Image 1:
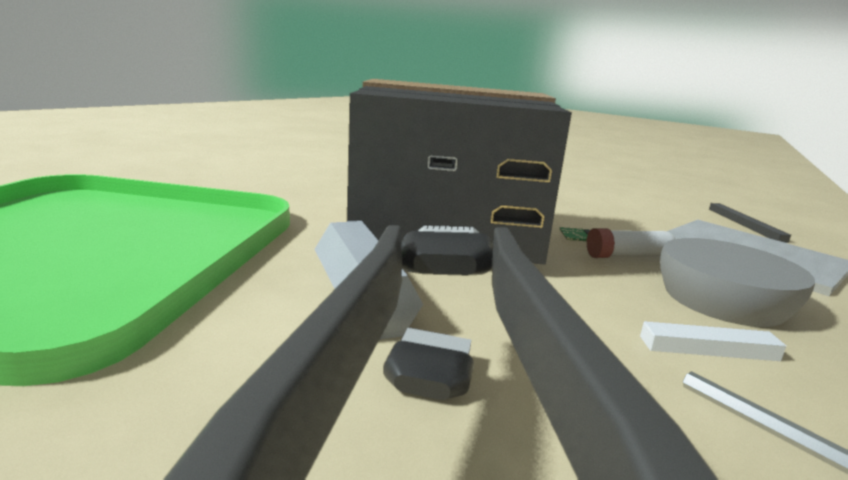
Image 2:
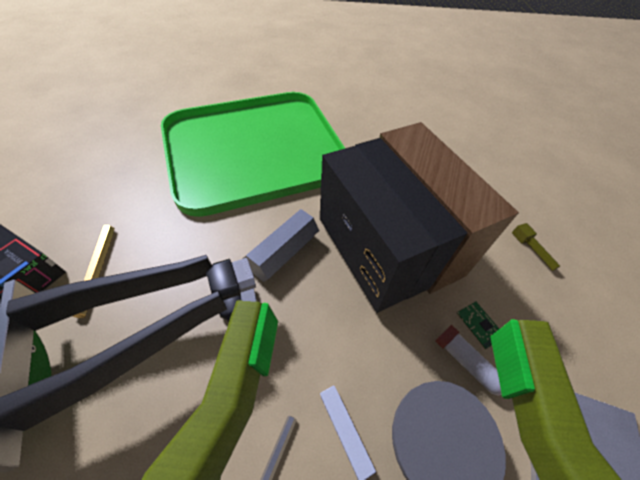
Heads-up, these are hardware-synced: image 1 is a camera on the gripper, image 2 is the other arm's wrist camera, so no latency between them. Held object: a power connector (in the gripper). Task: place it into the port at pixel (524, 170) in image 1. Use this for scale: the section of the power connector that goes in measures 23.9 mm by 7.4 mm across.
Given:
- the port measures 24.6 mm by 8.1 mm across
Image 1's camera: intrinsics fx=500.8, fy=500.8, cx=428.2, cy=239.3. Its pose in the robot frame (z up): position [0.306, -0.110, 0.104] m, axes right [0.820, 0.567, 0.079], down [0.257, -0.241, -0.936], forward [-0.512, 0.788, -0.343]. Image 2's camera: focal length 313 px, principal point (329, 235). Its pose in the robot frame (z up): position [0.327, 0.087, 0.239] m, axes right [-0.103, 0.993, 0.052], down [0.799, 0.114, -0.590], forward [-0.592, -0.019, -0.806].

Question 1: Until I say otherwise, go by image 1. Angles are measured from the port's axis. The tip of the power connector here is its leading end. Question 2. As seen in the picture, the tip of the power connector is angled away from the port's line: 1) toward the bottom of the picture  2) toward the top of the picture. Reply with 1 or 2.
1

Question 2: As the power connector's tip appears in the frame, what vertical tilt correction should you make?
Tip tilted up

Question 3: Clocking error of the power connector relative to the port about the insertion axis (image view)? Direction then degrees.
CCW 4 deg

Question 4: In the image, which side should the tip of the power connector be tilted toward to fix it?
Left

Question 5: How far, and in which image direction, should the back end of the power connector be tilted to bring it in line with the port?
2° to the right

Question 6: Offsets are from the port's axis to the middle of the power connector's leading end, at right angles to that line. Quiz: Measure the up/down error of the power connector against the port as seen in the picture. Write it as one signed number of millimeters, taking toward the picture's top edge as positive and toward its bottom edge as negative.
-7.1 mm
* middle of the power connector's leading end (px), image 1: (448, 236)
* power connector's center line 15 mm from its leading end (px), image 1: (446, 250)
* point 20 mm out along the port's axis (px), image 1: (530, 179)
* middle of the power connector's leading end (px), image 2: (251, 271)
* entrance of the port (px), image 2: (374, 263)
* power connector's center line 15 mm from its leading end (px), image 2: (229, 277)
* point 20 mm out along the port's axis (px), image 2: (349, 274)
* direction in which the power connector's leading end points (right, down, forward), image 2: [0.91, -0.28, 0.32]
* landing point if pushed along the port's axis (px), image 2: (348, 234)
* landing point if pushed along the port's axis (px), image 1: (448, 183)

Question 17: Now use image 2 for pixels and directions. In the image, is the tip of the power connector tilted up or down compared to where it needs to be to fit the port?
down

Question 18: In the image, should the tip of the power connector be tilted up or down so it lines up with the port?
up
